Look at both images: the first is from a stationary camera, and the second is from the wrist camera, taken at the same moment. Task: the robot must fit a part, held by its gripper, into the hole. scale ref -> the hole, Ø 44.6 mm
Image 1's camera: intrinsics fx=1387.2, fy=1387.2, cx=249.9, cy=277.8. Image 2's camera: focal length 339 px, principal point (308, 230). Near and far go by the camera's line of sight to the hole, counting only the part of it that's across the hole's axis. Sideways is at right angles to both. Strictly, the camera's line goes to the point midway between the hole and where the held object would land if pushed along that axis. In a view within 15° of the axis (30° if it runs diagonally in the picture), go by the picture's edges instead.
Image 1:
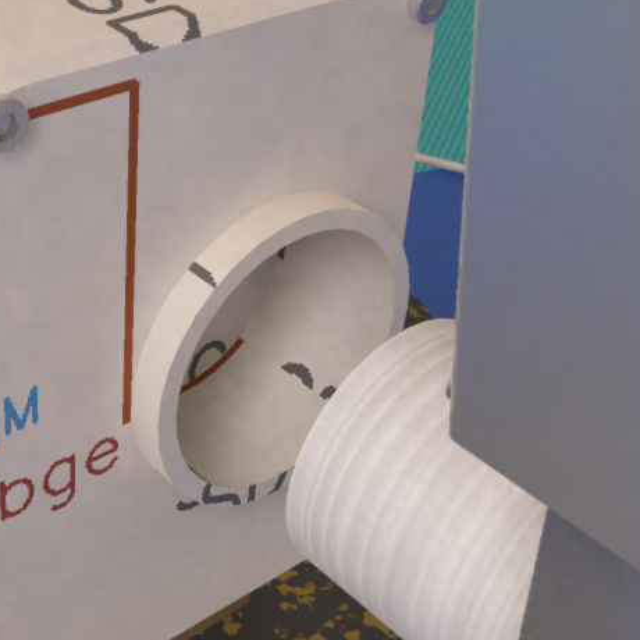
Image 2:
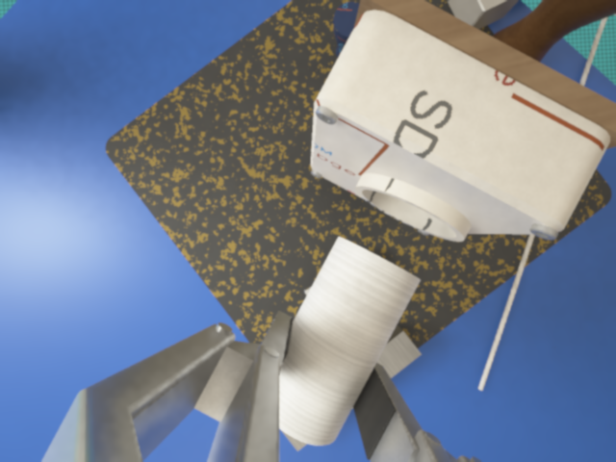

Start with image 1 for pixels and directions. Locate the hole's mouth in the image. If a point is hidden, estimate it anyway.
(291, 362)
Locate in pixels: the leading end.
(390, 443)
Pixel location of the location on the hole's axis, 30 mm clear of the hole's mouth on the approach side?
(437, 466)
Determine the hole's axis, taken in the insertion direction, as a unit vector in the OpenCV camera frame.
[-0.66, -0.45, 0.61]
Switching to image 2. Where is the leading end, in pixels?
(378, 257)
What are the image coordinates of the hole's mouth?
(406, 214)
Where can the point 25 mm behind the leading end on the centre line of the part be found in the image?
(351, 307)
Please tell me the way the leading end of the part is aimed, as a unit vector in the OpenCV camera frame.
[0.47, -0.88, 0.00]
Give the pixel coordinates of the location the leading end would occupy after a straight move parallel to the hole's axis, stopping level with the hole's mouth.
(402, 211)
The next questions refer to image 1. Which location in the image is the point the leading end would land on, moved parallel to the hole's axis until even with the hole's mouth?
(280, 364)
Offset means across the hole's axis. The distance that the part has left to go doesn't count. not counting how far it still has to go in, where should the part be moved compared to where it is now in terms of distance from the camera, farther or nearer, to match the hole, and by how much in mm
farther, 2.0 mm
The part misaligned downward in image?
Yes
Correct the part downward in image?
No
